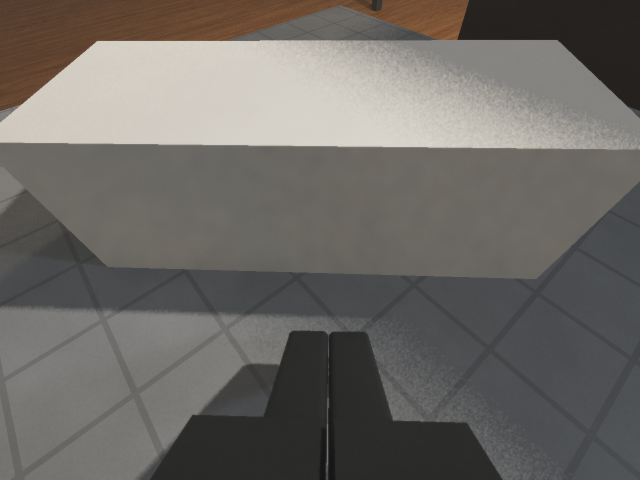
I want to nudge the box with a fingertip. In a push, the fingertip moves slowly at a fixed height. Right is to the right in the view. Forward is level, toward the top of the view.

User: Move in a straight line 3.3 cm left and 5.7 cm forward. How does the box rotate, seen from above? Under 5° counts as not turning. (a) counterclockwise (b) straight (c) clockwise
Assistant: c

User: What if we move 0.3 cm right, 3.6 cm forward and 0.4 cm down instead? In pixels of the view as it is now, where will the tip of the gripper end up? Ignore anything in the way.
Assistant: (334, 260)

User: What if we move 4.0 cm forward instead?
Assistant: (326, 247)

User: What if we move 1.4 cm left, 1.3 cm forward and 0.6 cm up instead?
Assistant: (285, 304)
